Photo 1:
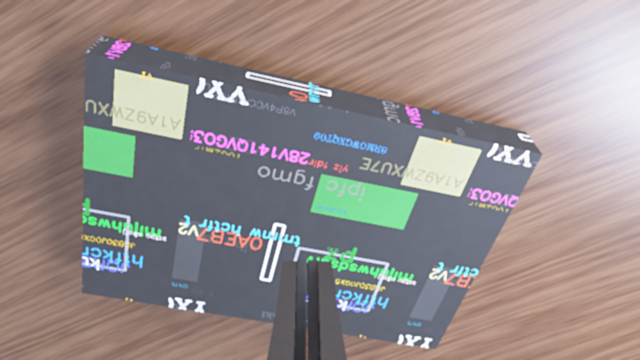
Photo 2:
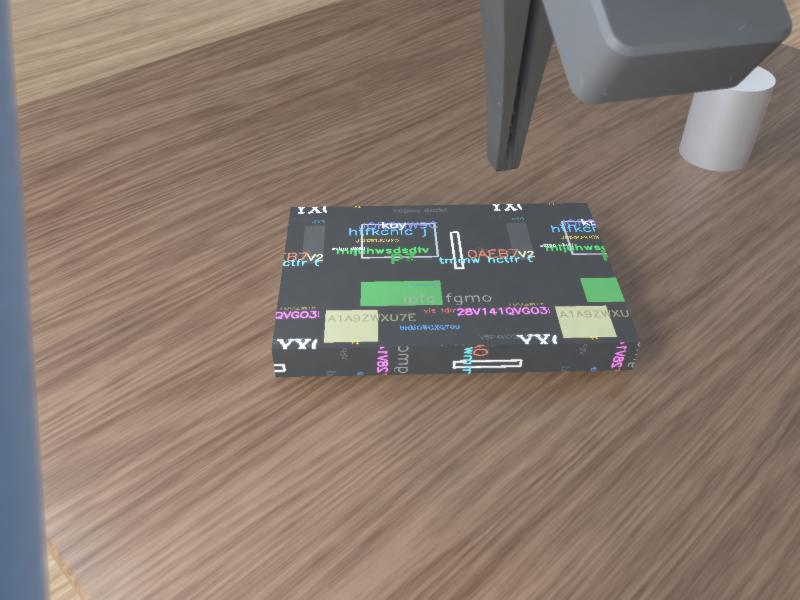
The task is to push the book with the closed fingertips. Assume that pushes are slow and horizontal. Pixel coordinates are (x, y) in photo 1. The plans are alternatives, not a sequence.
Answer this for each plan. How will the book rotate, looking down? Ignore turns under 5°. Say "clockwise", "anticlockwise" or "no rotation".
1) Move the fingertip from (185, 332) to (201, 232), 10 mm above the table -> clockwise
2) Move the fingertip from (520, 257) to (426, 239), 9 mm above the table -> no rotation
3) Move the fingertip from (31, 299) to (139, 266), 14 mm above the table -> no rotation
